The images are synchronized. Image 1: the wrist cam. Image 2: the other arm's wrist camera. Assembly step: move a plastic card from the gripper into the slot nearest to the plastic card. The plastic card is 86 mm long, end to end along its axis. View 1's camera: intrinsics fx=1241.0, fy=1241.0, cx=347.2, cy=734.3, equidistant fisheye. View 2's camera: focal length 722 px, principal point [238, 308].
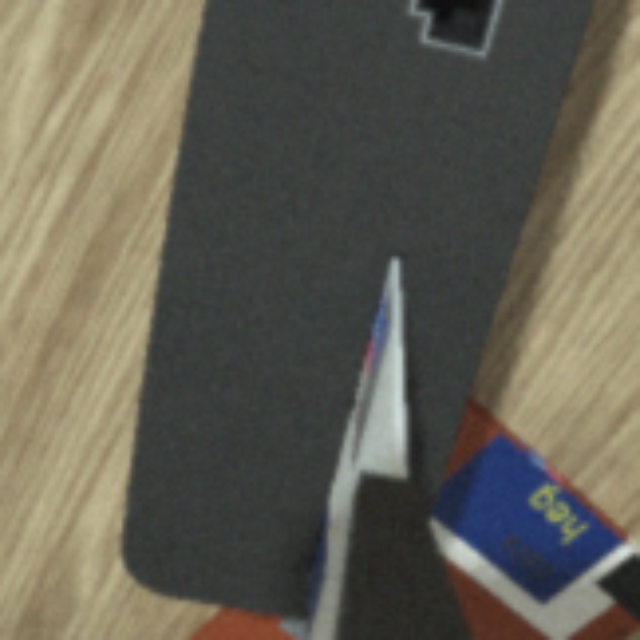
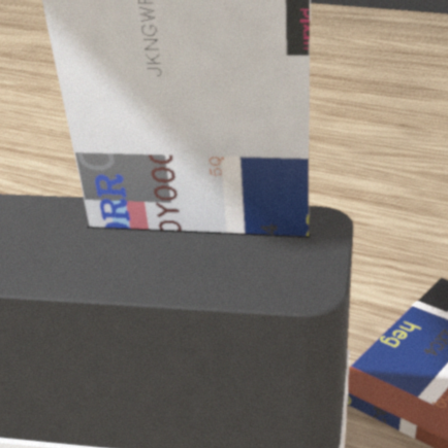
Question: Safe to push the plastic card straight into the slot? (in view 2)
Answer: Yes. It's lined up and straight, so slide it straight in.
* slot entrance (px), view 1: [352, 426]
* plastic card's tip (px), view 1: [351, 427]
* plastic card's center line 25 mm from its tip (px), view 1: [347, 526]
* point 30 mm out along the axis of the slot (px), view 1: [350, 548]
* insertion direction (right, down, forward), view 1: [0.01, -0.70, 0.71]
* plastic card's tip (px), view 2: [196, 230]
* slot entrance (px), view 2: [196, 230]
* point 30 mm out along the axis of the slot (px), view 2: [183, 111]
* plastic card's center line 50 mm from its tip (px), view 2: [173, 15]
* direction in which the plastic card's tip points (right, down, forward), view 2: [0.05, 0.79, 0.61]
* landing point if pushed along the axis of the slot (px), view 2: [196, 231]
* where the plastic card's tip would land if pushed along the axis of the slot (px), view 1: [351, 426]
